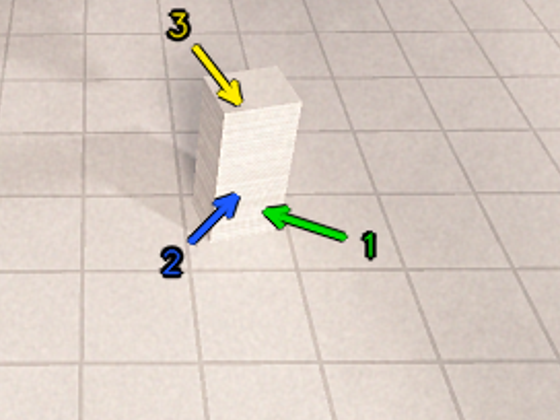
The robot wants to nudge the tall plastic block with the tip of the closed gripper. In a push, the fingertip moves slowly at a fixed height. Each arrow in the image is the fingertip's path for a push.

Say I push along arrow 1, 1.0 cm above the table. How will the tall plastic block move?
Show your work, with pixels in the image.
The push goes from (343, 236) to (267, 212).
In the image, it goes mostly left.
The center of mass is at (242, 156). Projected to the push's height, it's at (236, 202).
The push's line passes through the center of mass.
Pushing left, through the center of mass, slides it with almost no turn.
Answer: It slides along with almost no turn.
